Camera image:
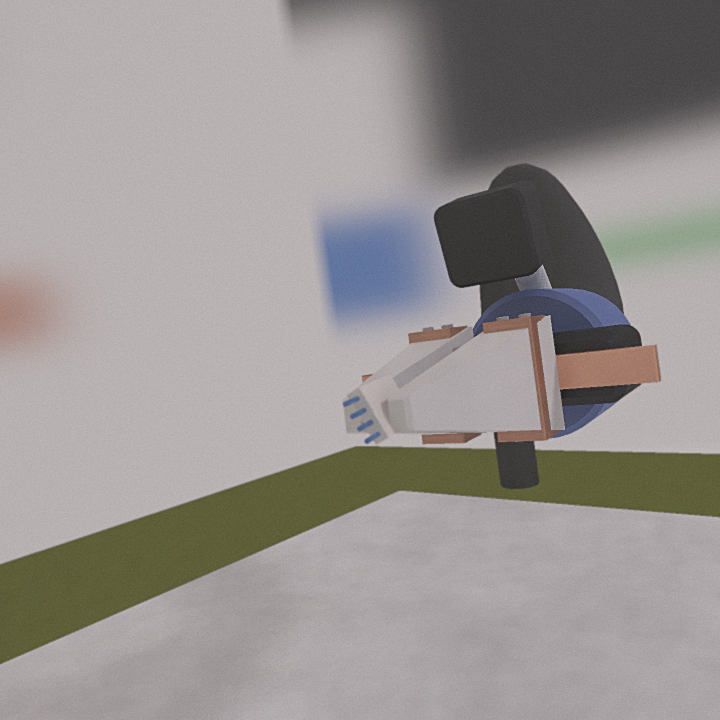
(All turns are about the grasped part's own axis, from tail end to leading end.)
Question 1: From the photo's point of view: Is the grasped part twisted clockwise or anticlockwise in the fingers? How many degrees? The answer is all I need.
23° anticlockwise

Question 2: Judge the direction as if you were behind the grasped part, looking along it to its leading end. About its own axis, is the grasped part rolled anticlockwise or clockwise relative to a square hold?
Clockwise

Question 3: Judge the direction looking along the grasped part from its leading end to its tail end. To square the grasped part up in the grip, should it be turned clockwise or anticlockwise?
Clockwise

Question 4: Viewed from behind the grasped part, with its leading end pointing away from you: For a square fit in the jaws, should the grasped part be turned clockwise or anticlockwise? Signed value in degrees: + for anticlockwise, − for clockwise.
23
